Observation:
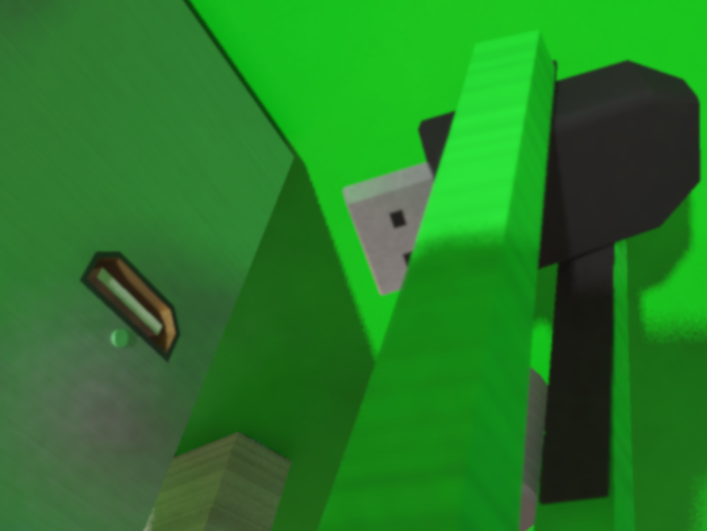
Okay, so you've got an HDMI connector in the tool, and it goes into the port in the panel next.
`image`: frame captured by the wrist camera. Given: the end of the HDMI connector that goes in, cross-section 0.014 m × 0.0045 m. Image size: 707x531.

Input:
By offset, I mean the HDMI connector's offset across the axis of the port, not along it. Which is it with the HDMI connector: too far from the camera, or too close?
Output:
Too close to the camera, 3.9 mm.
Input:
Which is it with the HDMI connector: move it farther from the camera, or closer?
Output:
Move it farther from the camera, 3.9 mm.
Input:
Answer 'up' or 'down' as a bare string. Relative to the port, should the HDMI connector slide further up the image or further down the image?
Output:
down
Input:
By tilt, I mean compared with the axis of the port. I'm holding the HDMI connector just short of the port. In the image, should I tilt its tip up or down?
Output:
Up
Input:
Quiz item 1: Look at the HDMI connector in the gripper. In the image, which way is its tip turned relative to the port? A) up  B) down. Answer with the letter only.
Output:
B
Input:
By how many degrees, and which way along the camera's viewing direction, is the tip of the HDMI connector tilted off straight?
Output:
25° toward the camera
